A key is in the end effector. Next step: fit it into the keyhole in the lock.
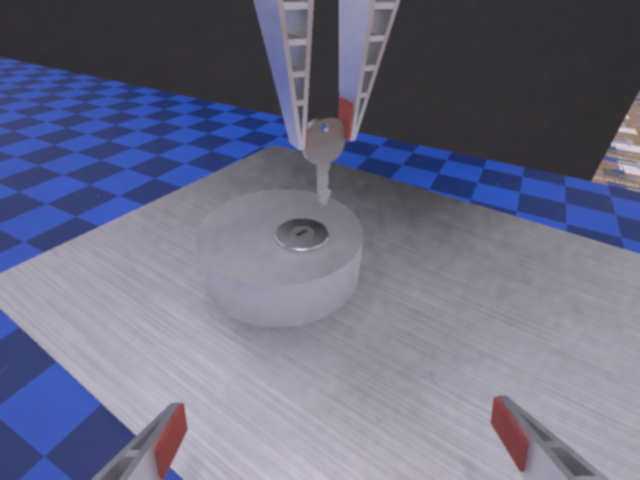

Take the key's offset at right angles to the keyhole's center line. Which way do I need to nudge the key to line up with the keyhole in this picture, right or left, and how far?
Left, 11.6 mm
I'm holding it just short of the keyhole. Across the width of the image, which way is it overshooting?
To the right.
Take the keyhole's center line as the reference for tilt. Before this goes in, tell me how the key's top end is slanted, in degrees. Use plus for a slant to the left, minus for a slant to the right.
+3°
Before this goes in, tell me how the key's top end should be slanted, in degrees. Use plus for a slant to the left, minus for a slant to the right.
-3°
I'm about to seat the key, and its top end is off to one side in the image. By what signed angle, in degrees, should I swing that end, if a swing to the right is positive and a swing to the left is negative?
3°
